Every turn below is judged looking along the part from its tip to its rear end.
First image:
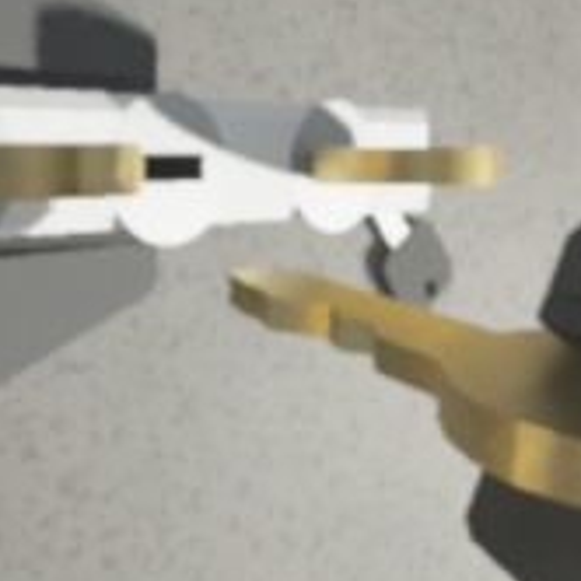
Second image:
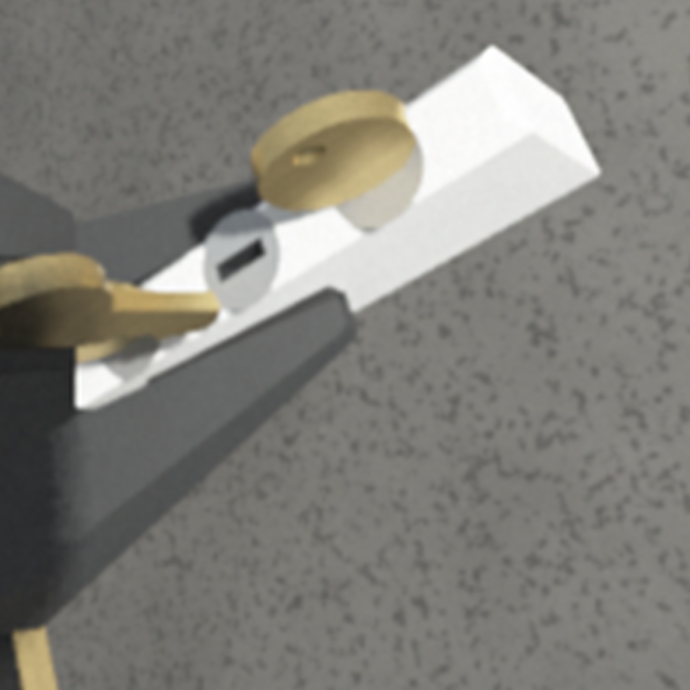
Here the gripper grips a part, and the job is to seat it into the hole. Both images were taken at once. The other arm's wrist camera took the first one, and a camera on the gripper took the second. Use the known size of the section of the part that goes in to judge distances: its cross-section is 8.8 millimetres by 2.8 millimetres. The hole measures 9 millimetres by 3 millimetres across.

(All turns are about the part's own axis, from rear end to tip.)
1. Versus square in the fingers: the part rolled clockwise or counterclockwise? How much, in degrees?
30 deg clockwise
